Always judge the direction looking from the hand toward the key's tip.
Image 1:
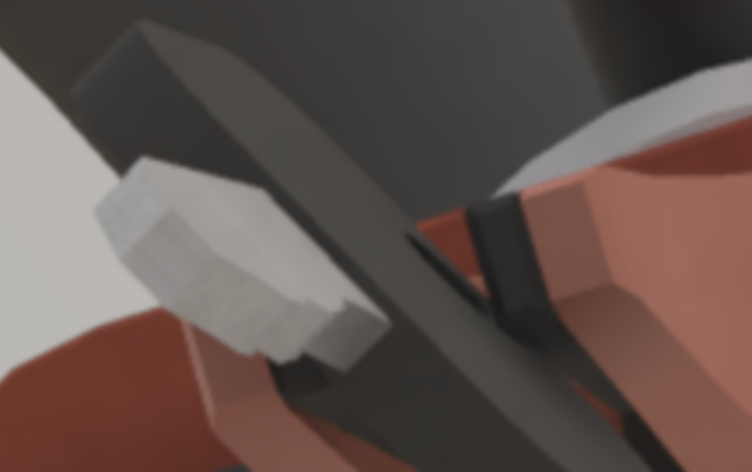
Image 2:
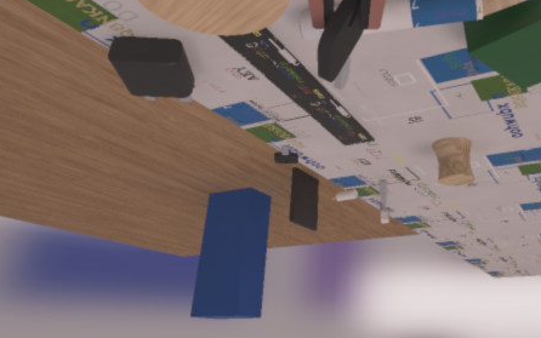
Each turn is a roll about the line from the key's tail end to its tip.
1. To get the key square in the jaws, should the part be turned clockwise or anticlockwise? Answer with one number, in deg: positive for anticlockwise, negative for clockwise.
27
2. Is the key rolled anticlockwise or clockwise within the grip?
Clockwise
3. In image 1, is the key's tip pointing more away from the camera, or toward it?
Toward
